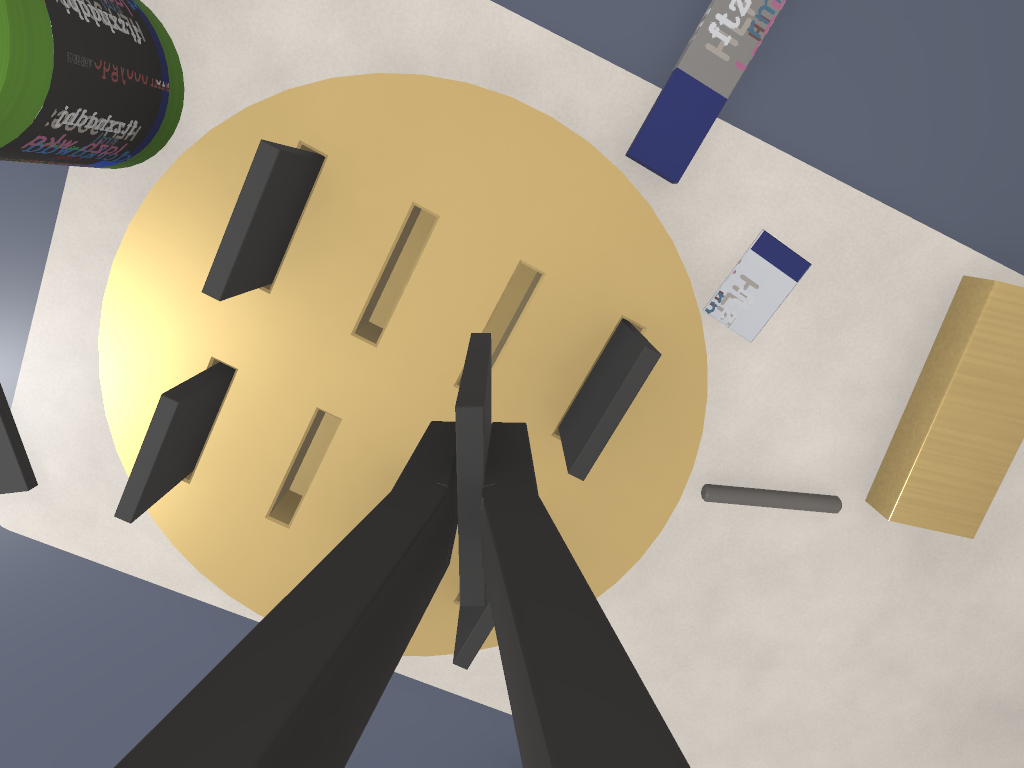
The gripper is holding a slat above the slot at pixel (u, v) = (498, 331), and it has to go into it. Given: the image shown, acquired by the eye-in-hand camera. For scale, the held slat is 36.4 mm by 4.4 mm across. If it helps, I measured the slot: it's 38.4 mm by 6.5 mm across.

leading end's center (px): (482, 409)
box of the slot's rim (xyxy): [456, 263, 542, 395]
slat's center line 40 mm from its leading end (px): (473, 493)
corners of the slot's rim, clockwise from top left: (521, 263), (542, 274), (477, 395), (456, 385)
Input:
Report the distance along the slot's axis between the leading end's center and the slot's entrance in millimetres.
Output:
Unclear from nearly end-on: roughly 24 to 42 mm. A side view would help.
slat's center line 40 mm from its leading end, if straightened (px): (471, 485)
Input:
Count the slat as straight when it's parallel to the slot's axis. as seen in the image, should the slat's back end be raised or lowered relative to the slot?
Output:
it should be raised.
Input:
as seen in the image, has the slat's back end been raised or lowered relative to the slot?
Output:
it's been lowered.
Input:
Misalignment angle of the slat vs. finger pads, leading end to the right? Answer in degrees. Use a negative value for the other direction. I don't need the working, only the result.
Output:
-2
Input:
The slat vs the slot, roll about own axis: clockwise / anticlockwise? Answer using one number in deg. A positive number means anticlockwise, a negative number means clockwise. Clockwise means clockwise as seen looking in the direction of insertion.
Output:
28
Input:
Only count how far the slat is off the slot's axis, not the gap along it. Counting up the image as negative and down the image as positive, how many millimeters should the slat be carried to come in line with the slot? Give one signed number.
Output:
-11.9 mm
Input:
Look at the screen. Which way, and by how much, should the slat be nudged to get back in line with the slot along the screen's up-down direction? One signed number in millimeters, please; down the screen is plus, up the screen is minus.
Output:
-11.9 mm
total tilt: 2 degrees
